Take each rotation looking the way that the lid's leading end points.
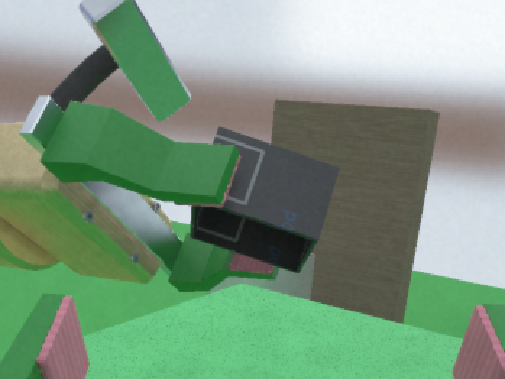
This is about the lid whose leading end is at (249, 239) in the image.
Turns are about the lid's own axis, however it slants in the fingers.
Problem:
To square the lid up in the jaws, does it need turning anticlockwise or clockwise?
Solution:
Clockwise
